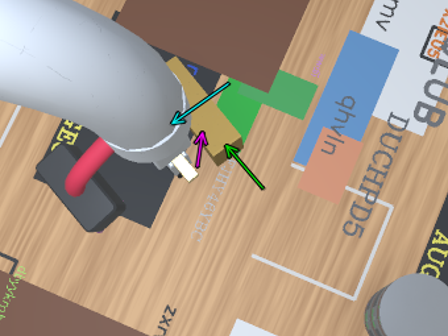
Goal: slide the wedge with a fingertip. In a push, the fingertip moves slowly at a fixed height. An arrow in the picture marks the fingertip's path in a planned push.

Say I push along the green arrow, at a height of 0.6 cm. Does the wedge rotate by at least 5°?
No.
